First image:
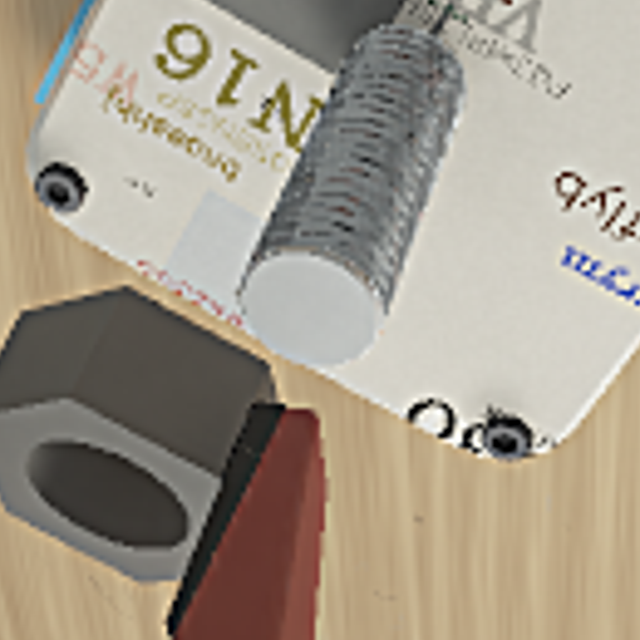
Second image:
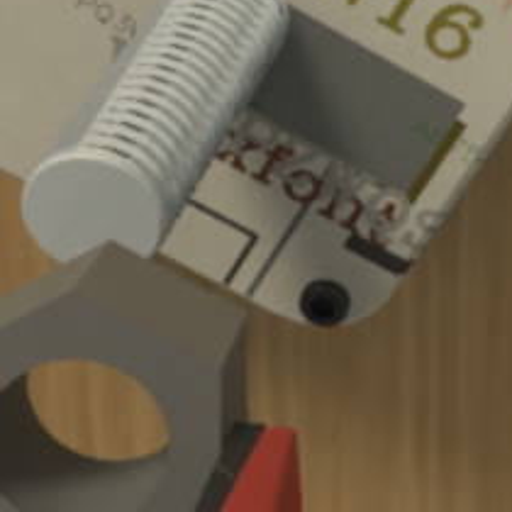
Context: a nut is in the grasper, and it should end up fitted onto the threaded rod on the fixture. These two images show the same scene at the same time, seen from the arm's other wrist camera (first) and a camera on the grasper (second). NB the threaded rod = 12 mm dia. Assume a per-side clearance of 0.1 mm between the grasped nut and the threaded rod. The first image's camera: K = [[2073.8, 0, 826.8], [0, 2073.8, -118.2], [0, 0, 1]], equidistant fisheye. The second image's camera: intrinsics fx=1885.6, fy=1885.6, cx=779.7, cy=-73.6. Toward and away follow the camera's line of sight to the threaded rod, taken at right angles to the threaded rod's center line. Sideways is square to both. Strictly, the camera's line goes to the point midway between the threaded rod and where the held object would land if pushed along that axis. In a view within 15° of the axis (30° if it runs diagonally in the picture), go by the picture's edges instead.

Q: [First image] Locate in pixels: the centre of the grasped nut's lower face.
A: [159, 383]
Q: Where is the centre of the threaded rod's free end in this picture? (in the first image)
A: [308, 311]
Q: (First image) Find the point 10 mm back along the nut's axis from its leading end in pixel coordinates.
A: [108, 494]
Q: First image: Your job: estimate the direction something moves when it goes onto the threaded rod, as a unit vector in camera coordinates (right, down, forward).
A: [0.04, -0.41, 0.91]
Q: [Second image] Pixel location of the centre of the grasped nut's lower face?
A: [114, 382]
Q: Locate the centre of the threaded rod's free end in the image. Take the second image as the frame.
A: [92, 217]
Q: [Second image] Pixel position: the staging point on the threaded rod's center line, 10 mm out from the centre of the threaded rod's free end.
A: [42, 290]
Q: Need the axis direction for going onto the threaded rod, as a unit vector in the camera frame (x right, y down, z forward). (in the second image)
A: [0.04, -0.41, 0.91]
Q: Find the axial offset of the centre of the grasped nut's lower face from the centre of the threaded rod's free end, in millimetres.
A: 15.4
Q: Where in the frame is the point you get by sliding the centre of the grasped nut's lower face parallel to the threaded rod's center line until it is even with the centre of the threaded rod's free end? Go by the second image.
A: [182, 261]
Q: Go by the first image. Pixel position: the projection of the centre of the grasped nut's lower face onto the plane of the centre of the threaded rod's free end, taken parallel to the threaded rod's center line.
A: [218, 263]
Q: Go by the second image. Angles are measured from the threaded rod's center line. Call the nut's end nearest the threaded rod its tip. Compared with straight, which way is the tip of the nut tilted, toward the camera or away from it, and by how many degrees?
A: Away from the camera, 15°
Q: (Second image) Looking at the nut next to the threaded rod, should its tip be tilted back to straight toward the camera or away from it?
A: Its tip should be tilted back toward the camera.
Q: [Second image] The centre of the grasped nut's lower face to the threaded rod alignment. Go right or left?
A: Left
